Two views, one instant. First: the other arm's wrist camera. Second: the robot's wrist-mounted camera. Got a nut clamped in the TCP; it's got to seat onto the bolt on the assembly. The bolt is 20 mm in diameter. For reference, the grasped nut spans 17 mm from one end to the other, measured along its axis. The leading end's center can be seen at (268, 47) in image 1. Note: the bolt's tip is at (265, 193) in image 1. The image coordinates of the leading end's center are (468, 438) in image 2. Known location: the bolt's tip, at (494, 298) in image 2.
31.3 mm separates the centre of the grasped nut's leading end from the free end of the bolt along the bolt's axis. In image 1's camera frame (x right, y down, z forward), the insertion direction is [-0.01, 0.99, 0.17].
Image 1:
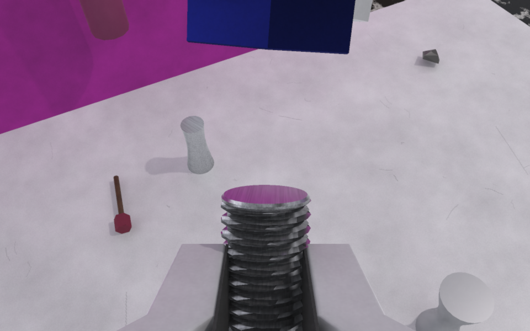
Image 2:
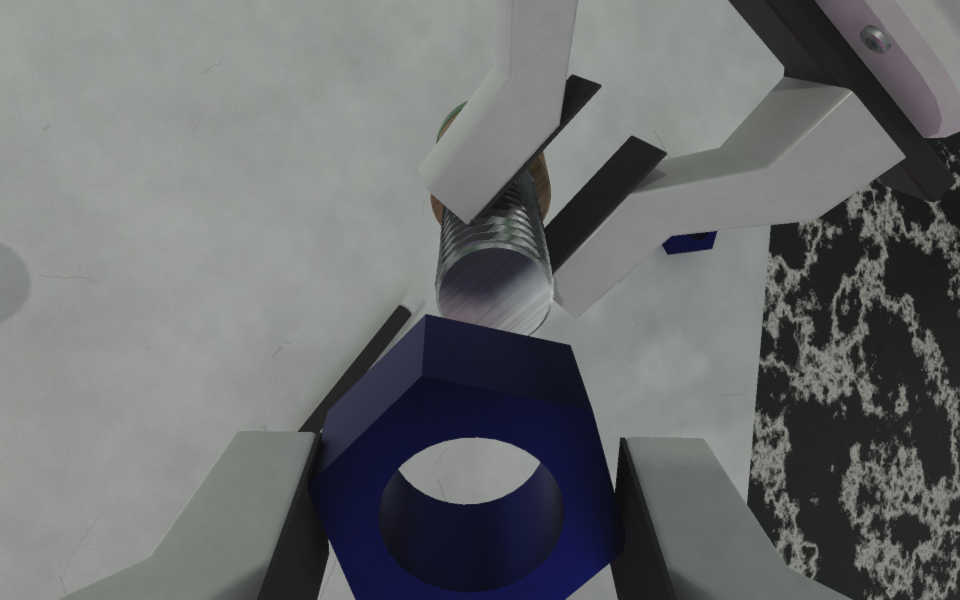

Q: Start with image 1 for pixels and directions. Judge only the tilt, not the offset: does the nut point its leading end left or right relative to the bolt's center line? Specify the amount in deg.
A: Left, 4 degrees

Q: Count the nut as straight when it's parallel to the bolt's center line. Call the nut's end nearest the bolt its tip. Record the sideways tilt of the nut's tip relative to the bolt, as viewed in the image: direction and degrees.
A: Left, 4°

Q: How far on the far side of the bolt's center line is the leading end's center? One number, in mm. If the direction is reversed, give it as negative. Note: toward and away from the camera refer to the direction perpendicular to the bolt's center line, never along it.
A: 5.4

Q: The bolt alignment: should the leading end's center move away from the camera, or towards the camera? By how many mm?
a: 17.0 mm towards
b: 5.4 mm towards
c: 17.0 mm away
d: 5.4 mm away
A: b

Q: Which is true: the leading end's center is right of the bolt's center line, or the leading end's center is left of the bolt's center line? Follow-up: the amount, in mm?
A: Right, 0.3 mm

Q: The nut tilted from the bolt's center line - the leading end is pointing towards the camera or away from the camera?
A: Away

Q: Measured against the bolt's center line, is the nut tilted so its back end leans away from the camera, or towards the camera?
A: Towards

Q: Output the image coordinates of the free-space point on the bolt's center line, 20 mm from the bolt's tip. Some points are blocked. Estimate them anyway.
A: (266, 100)

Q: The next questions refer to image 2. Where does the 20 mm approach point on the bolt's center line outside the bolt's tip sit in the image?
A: (497, 366)

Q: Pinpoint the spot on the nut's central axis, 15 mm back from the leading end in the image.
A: (471, 507)

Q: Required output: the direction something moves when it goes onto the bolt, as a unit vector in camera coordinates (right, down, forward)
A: [0.00, -0.49, 0.87]

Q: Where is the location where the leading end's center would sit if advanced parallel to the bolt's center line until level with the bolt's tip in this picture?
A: (470, 317)

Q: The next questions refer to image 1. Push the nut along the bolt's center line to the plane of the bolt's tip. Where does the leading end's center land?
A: (267, 188)

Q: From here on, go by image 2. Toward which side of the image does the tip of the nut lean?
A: Left

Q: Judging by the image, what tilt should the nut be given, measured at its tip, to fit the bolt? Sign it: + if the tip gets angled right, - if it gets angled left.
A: 2°

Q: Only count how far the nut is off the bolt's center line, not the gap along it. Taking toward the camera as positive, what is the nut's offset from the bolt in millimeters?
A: -3.6 mm

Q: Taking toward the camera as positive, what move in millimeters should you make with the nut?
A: 3.6 mm
